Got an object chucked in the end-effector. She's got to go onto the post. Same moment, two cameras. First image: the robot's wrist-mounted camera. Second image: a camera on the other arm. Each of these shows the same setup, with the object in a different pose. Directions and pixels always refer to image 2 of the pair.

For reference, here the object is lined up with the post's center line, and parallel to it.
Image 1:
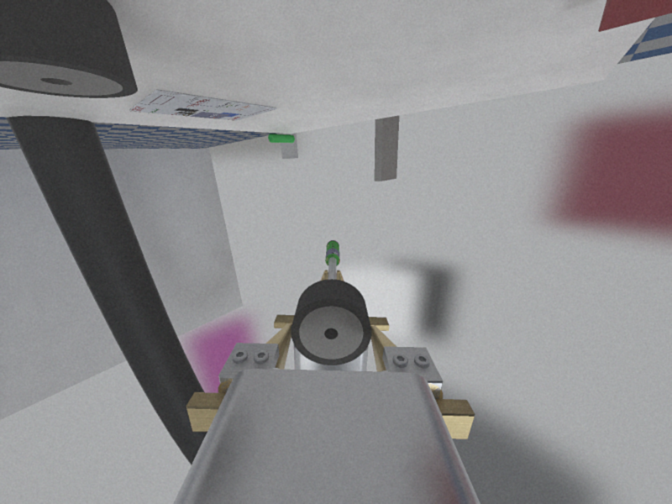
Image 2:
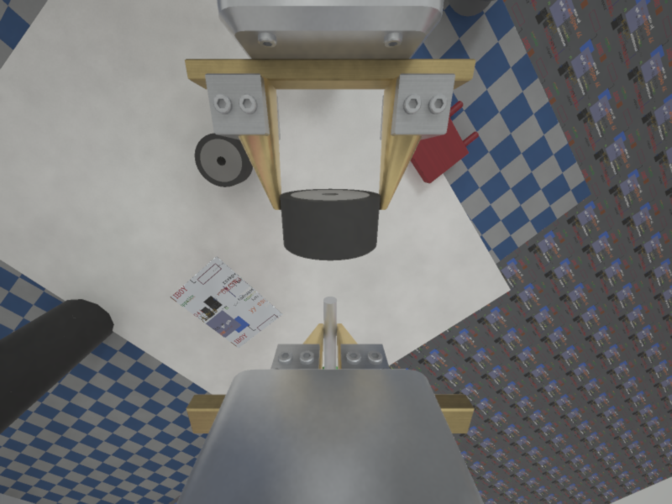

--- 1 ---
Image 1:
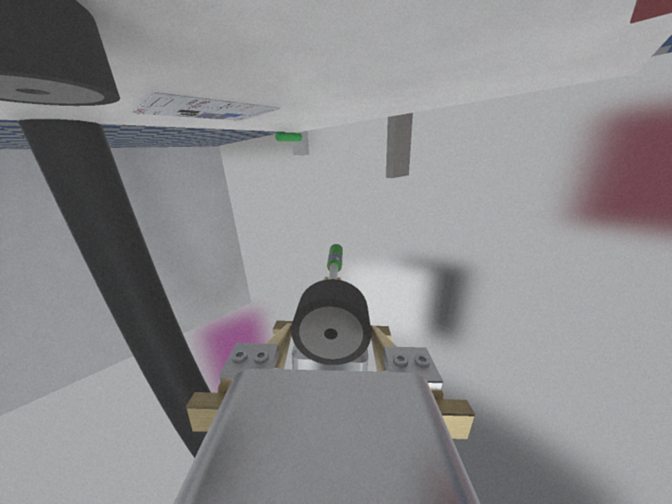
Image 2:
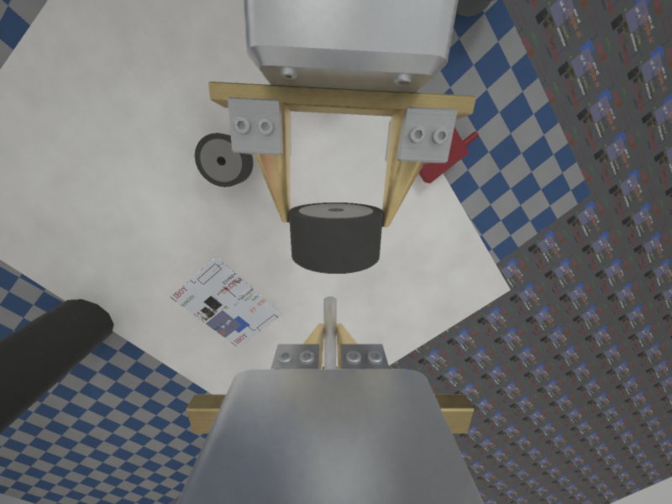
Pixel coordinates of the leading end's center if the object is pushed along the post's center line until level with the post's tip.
[335, 296]

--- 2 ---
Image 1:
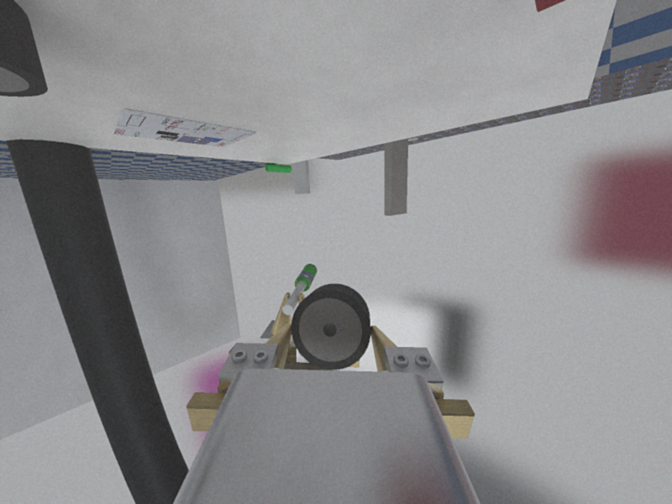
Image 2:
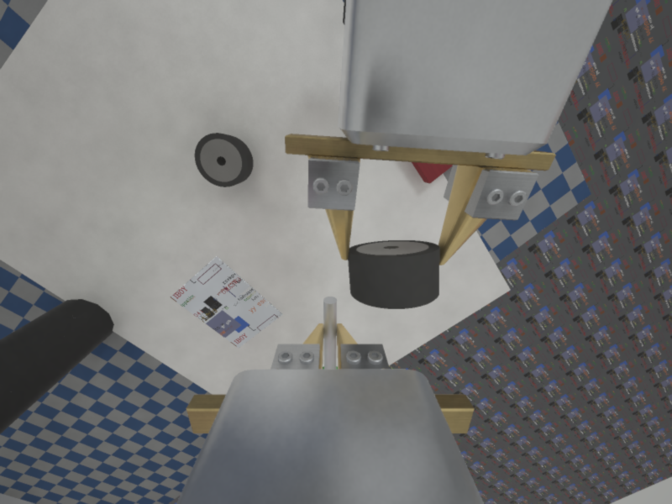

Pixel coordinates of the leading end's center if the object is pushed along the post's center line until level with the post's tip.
[391, 300]

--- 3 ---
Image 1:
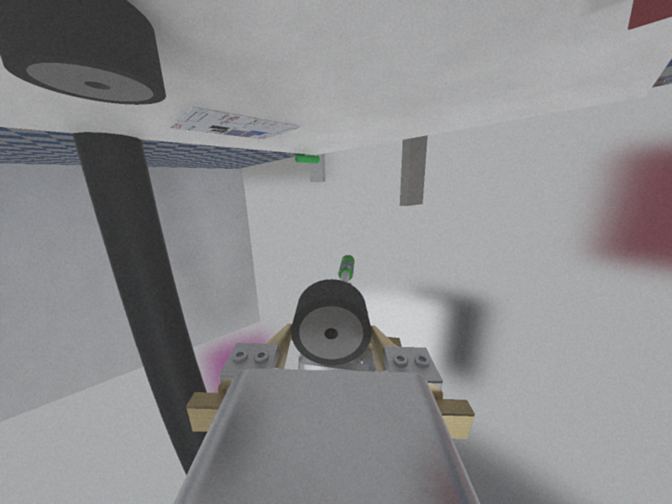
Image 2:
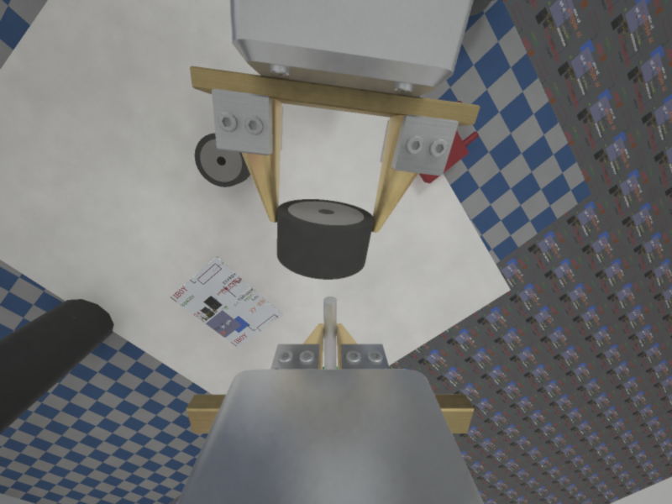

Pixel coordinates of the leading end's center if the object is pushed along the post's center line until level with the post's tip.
[322, 297]

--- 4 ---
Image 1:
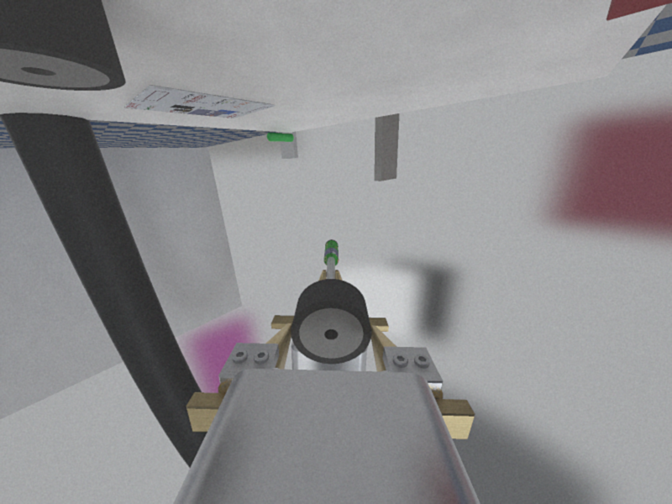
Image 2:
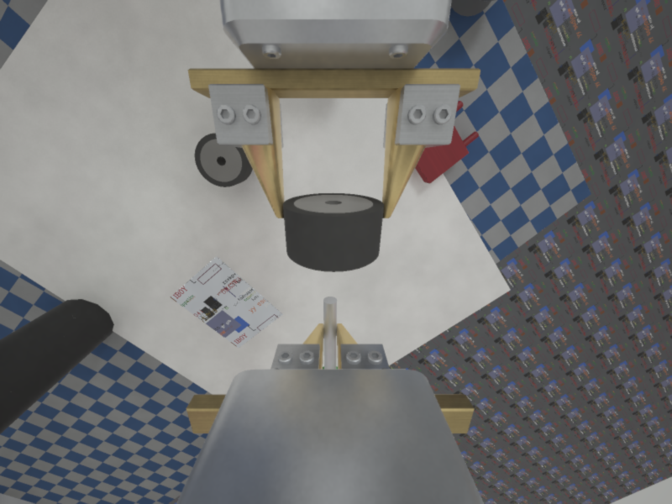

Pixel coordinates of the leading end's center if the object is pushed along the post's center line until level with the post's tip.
[332, 300]

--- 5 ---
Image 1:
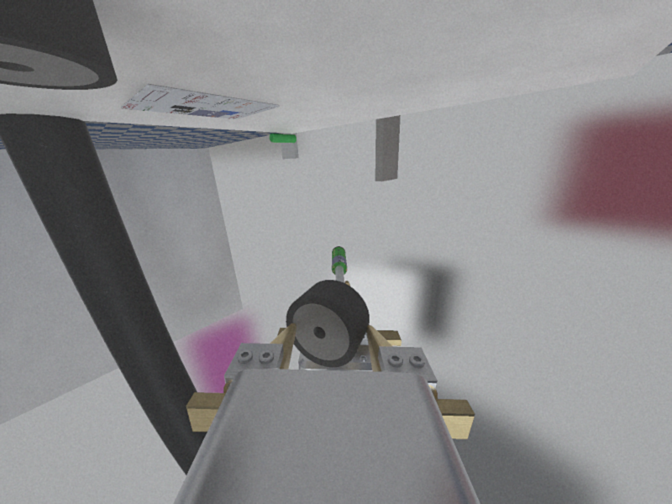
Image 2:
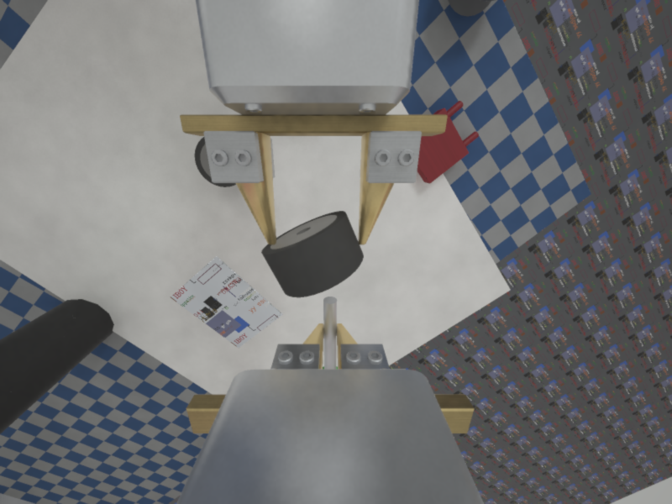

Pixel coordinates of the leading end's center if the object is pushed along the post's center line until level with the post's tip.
[323, 299]
